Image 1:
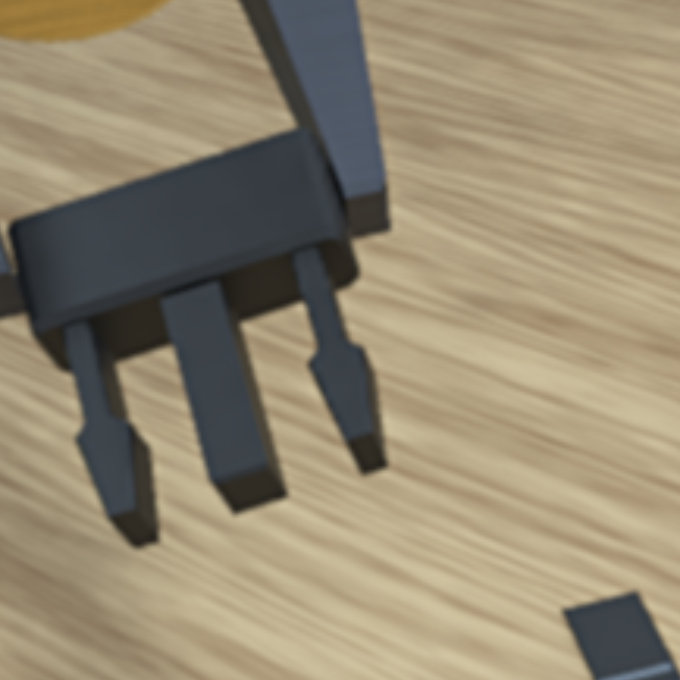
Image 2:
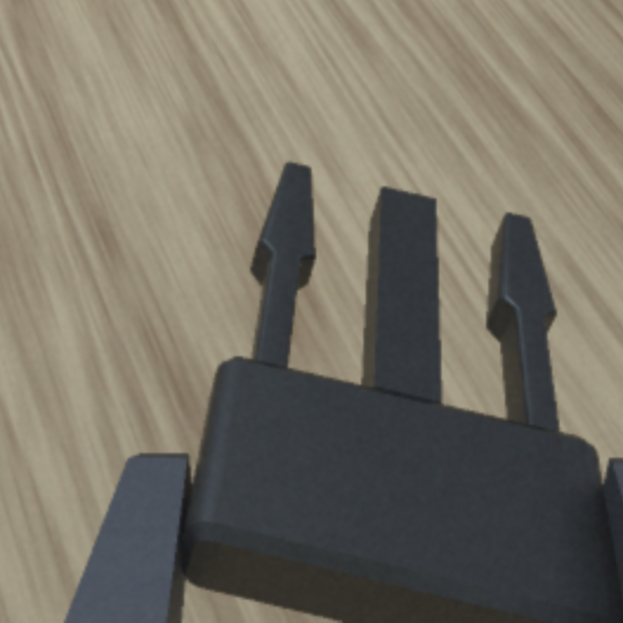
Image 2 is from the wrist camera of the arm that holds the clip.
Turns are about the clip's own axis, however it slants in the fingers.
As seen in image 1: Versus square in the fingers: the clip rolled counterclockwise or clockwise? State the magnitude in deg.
Counterclockwise, 12°
